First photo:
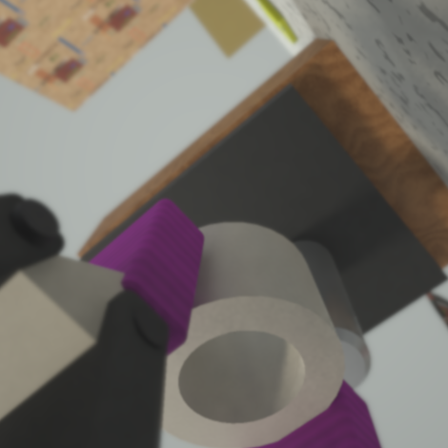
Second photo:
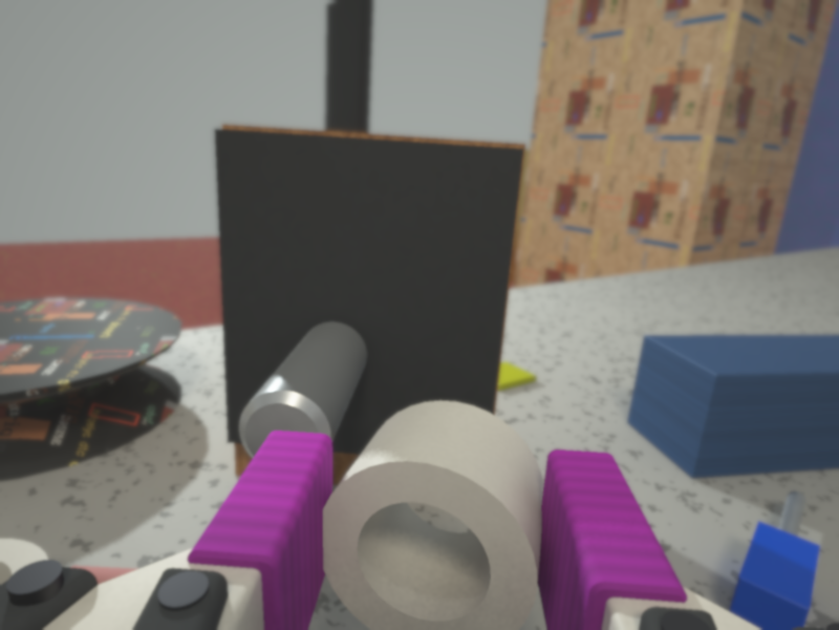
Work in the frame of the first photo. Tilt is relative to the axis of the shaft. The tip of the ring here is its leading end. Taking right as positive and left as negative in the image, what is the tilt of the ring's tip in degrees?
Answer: -6°
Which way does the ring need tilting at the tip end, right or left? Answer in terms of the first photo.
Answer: Right
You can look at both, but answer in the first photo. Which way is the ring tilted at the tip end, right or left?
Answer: Left
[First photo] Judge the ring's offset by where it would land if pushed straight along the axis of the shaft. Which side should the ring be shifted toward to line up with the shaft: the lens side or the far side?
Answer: the far side
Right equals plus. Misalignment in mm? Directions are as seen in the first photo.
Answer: -19.7 mm
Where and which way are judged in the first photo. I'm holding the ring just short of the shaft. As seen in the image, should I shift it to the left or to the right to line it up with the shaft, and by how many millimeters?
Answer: To the right, 19.7 mm
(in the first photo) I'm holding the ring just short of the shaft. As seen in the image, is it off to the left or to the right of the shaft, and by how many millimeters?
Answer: To the left, 19.7 mm
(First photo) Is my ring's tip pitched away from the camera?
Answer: No.
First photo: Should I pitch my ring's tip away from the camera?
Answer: Yes.
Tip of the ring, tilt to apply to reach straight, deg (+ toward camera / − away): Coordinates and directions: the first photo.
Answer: -10°
